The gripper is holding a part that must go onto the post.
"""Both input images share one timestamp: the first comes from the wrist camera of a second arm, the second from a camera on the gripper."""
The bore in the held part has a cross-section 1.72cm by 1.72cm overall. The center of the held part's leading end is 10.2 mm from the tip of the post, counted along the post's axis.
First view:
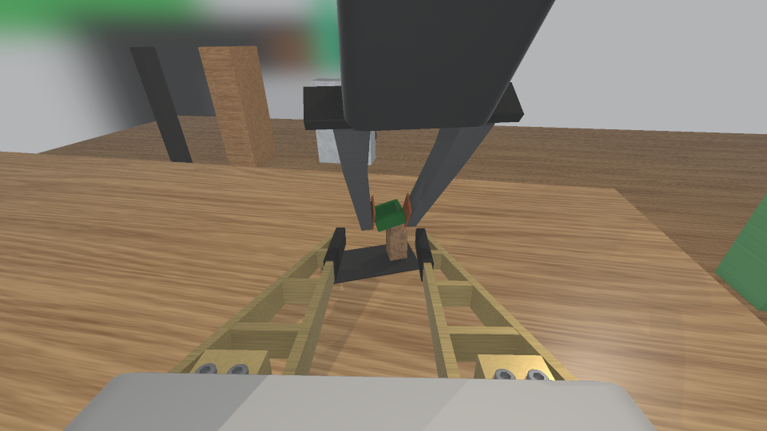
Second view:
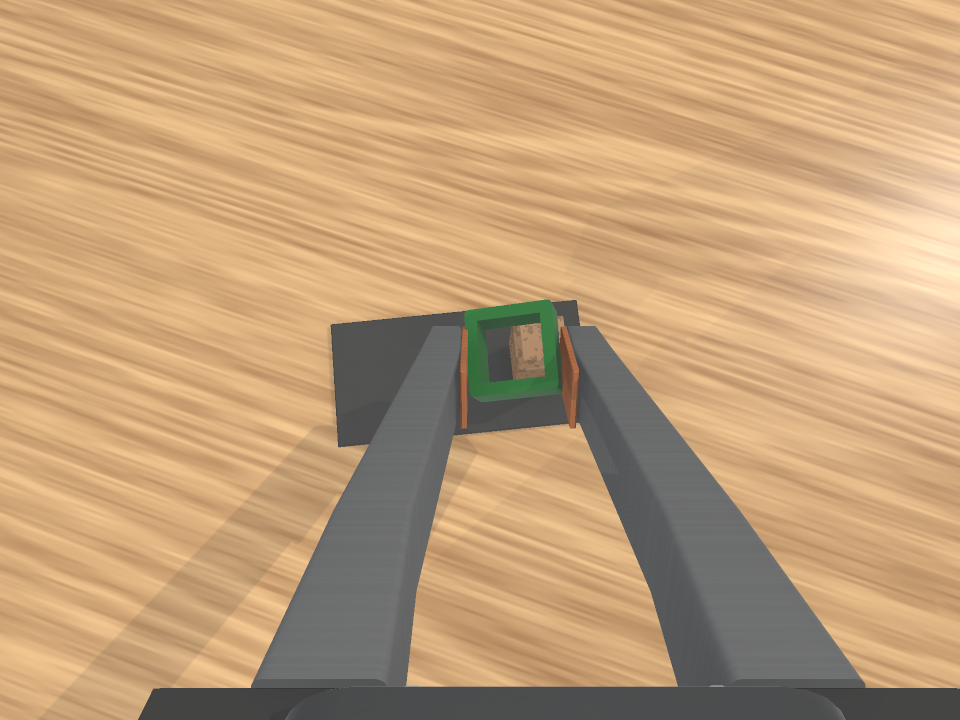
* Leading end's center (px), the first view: (389,220)
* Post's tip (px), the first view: (396,225)
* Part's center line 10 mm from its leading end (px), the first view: (386,210)
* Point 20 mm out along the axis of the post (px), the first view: (396,205)
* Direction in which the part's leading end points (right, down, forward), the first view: [0.24, 0.82, 0.51]
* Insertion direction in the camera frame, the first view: [0.01, 0.87, 0.49]
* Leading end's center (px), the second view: (517,355)
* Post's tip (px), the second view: (541,341)
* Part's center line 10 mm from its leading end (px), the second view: (510,348)
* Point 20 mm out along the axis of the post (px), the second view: (546,323)
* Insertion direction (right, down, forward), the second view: [0.01, 0.21, 0.98]
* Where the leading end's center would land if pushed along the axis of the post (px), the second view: (516,363)
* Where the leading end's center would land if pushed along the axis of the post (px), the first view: (389,230)
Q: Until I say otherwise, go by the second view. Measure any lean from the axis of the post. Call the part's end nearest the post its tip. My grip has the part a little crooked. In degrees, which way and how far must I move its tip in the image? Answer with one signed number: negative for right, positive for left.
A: 14°
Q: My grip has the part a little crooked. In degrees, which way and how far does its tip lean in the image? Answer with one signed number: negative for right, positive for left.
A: -14°
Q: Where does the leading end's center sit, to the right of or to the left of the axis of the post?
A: Left
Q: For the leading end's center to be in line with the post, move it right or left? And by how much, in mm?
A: Right, 7.3 mm
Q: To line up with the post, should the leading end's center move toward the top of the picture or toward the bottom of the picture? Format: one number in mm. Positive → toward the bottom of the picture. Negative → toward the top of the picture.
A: -6.6
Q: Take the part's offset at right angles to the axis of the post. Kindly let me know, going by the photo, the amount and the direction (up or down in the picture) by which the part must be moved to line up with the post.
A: Up, 6.6 mm
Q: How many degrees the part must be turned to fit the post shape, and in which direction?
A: 2° counterclockwise
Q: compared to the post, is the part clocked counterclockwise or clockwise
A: clockwise
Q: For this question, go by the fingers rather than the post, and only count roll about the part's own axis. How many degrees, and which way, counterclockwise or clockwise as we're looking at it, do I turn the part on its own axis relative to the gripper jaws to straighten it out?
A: 4 degrees clockwise
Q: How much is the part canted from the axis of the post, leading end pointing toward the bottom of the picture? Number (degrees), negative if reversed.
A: -1
